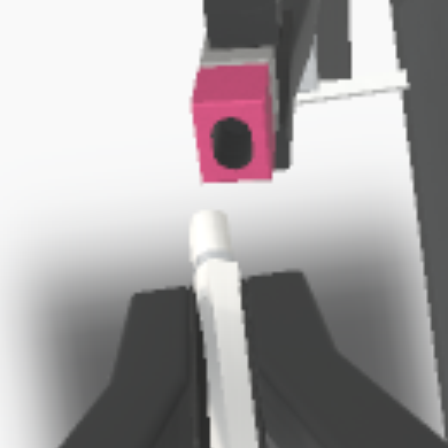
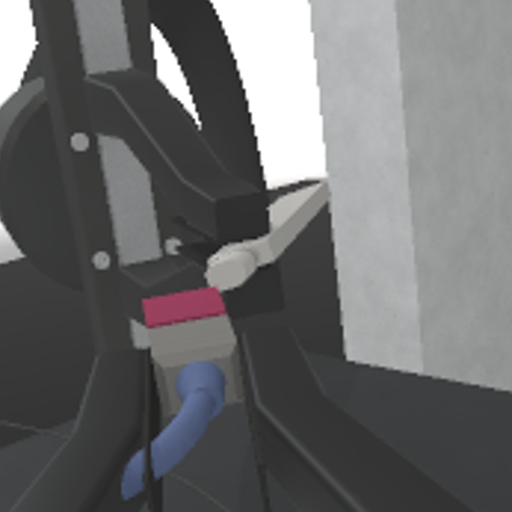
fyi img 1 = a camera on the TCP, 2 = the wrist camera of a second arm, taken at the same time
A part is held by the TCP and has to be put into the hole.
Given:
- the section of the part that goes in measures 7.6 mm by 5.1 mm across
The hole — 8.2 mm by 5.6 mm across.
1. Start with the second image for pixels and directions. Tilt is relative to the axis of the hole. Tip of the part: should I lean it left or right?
Right.
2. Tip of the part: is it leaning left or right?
Left.
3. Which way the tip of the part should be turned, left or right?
It should be turned to the right.
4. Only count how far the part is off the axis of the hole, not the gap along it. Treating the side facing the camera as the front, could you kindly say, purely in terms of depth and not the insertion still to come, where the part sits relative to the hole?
In front of it
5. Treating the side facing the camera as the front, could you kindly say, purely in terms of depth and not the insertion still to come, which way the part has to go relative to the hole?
Toward the back
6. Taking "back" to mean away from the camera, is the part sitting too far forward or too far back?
too far forward
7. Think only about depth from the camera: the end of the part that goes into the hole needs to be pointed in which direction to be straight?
Away from the camera
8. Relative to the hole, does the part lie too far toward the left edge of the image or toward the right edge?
It lies too far toward the right edge.
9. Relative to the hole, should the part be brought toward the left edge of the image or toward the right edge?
It should be brought toward the left edge.
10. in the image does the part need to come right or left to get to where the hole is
left
